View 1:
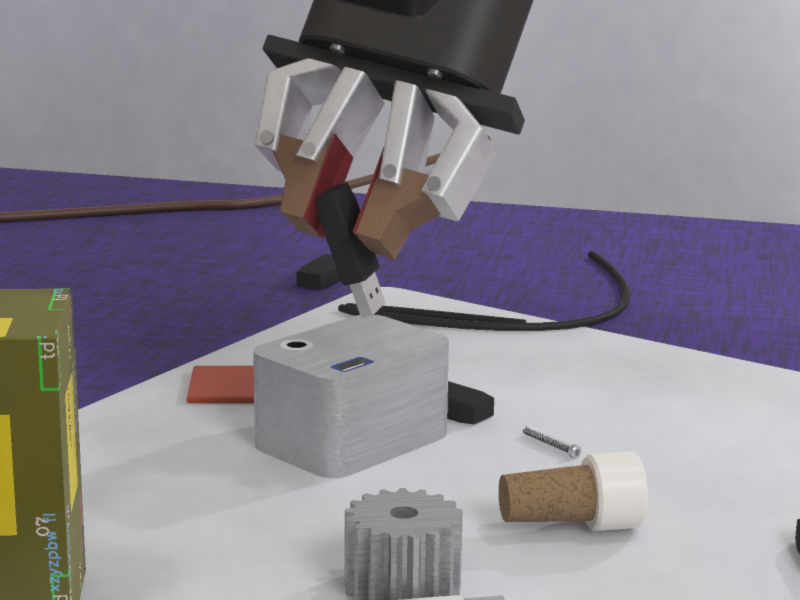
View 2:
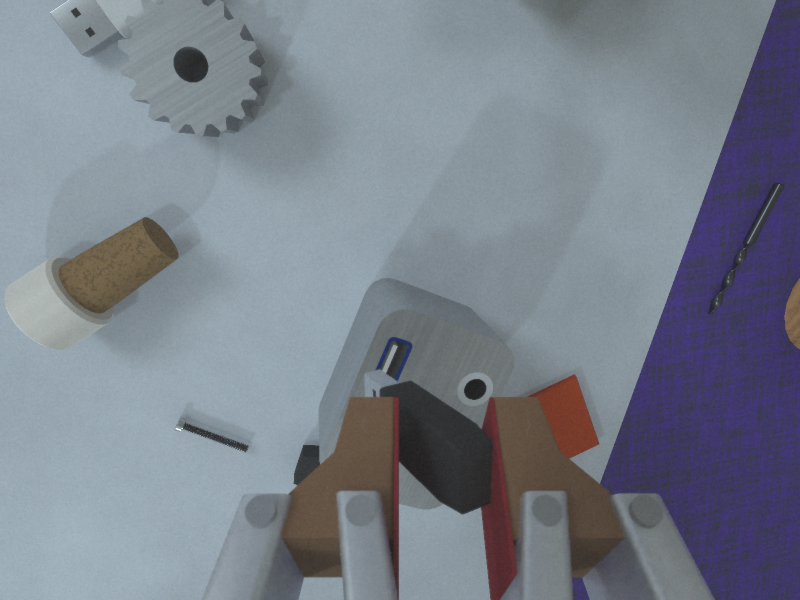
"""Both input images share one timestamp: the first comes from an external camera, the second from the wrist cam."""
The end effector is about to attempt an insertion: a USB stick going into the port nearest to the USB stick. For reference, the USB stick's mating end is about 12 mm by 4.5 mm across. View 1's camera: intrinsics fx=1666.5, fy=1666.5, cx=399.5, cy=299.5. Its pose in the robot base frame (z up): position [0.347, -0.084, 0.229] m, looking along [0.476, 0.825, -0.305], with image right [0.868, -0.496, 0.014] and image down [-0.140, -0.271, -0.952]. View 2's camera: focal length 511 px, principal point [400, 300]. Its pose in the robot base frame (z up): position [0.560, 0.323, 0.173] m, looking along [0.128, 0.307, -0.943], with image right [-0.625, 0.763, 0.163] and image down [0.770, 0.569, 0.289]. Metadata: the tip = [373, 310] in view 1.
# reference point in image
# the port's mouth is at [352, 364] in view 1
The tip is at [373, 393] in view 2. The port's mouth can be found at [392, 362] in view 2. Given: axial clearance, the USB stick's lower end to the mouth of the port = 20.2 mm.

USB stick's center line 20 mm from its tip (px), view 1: [353, 254]
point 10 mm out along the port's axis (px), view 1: [352, 335]
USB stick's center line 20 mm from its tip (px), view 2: [413, 426]
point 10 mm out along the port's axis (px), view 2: [397, 377]
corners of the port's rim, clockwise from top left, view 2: [392, 340], [409, 345], [392, 384], [375, 378]
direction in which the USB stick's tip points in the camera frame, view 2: [-0.48, -0.20, 0.86]
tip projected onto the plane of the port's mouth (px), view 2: [364, 360]
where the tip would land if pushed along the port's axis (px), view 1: [373, 368]

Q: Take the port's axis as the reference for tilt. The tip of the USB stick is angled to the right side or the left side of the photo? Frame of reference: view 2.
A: It is angled to the left side.

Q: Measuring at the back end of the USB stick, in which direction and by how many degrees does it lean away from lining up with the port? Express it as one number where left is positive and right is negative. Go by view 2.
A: -20°

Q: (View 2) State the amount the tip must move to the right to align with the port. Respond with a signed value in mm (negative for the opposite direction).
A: 7

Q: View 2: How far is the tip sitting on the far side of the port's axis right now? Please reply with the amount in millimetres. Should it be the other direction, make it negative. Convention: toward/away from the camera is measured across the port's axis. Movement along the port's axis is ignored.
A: -3

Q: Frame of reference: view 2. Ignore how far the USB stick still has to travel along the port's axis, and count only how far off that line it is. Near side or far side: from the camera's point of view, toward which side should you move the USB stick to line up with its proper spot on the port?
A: Far side

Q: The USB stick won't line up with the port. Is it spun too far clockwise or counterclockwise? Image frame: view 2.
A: It's spun 23° too far counterclockwise.

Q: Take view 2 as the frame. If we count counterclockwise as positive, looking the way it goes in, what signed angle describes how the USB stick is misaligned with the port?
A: 23°

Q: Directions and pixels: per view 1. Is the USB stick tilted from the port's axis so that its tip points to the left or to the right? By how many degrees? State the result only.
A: 19° right

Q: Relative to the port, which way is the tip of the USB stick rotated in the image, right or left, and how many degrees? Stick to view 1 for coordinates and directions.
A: Right, 19 degrees
